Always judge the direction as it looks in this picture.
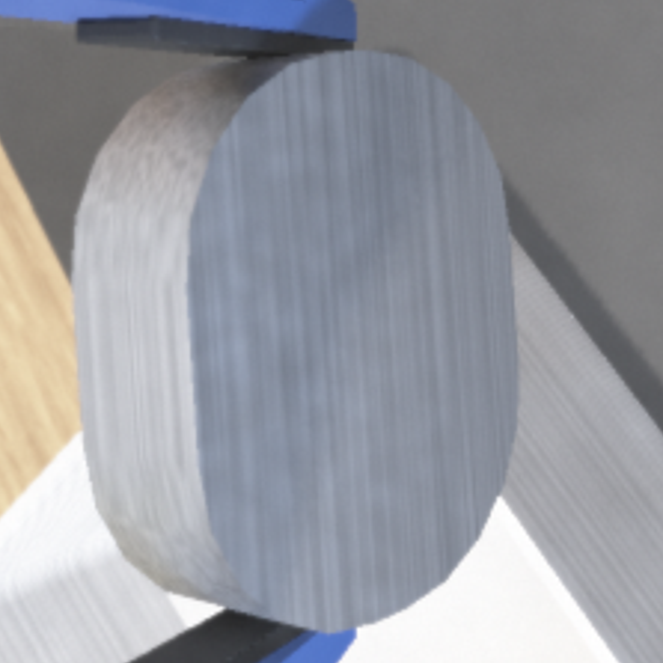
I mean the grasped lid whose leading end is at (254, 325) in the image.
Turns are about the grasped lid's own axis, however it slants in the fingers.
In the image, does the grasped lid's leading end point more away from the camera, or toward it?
Away
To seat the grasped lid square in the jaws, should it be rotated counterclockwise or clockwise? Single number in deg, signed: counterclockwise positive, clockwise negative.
-4
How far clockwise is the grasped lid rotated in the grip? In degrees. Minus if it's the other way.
-4
